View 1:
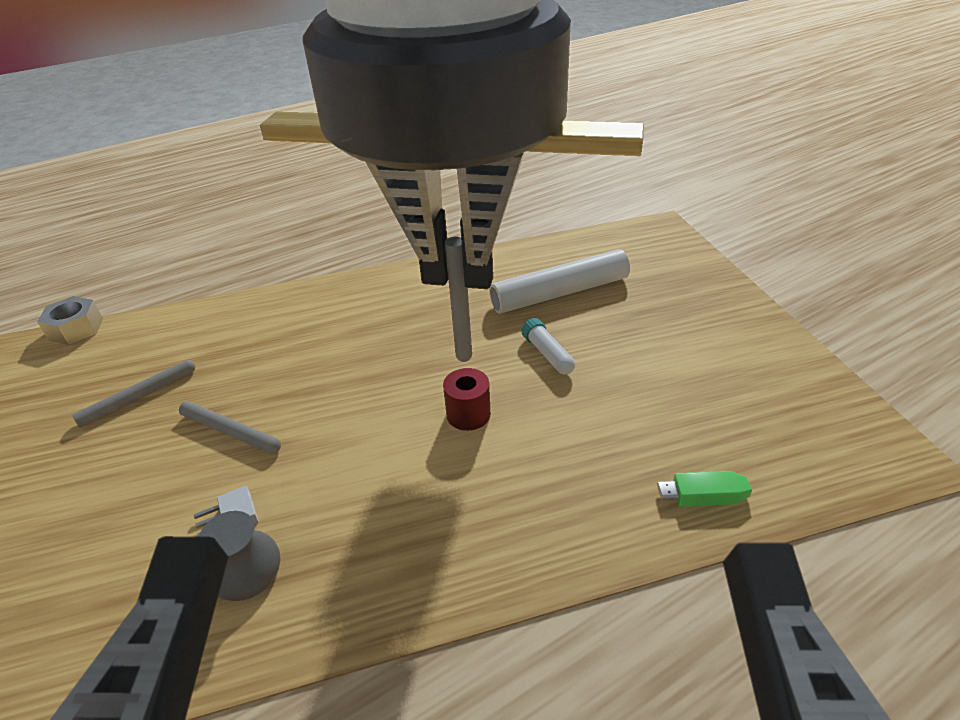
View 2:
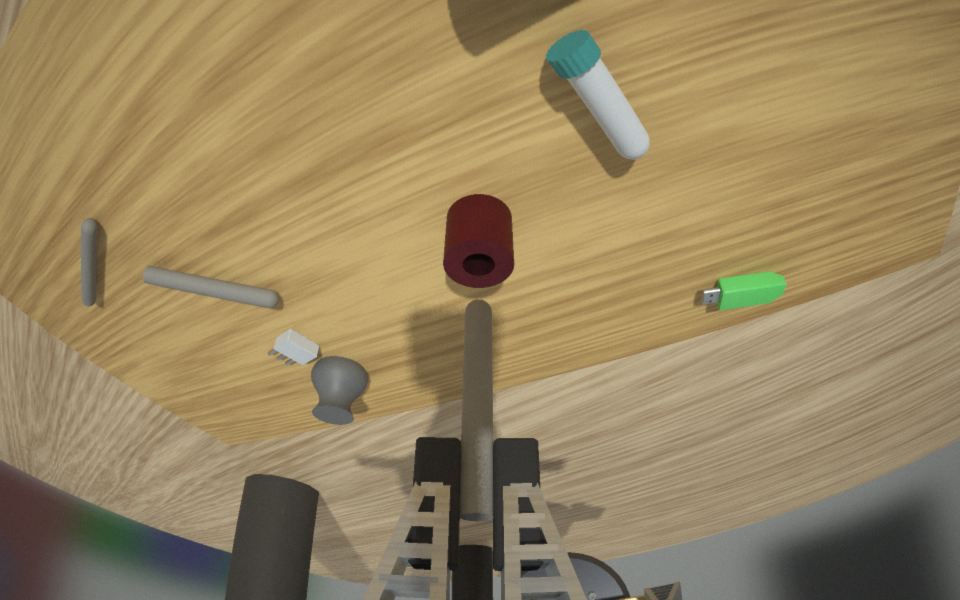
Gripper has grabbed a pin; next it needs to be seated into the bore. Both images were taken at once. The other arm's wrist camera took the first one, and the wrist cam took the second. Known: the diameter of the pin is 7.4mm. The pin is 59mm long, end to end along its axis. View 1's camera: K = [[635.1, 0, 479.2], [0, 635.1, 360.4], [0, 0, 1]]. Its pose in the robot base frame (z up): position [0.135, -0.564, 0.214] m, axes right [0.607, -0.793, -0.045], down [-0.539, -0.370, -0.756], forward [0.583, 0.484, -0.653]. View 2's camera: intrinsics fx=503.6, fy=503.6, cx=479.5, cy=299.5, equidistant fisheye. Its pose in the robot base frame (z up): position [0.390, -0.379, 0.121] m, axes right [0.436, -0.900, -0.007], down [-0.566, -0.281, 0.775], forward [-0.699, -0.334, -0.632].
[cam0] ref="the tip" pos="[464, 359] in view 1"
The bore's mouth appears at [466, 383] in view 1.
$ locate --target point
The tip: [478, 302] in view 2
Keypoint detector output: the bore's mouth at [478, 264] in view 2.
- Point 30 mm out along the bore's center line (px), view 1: [461, 330]
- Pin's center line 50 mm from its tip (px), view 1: [456, 261]
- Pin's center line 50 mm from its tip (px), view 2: [476, 479]
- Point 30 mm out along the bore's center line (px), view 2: [477, 350]
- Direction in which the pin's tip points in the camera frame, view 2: [0.01, -0.78, 0.63]
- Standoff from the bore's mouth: 14.0 mm
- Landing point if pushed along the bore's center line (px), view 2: [479, 265]
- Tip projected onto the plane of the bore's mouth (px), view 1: [466, 383]
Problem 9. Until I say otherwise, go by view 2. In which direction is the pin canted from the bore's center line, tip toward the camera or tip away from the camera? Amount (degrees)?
0 deg
